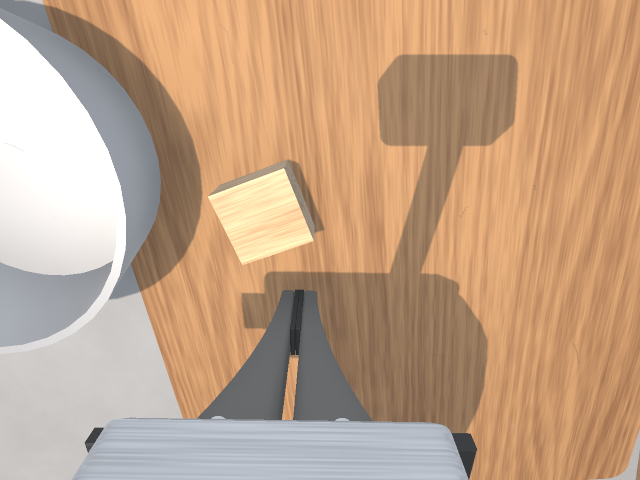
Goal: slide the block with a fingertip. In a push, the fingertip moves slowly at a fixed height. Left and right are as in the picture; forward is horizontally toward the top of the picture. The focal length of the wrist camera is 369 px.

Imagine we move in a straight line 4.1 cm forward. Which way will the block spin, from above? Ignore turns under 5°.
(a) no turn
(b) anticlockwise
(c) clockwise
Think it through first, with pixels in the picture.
The push goes from [299, 301] to [298, 227].
In the picture, it goes mostly up.
The center of mass is at [265, 212].
The push's line passes right of the center of mass.
Pushing up, right of the center of mass, turns it counterclockwise.
Answer: b

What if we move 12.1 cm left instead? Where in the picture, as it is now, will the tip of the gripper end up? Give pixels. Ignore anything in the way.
[69, 300]

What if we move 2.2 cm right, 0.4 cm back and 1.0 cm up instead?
[342, 318]

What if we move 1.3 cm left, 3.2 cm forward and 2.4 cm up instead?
[264, 268]

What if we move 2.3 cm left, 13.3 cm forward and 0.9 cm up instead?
[227, 0]

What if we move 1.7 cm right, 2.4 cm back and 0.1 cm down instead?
[331, 337]

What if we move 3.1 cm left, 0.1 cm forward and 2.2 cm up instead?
[230, 325]

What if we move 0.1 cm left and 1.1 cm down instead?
[299, 290]
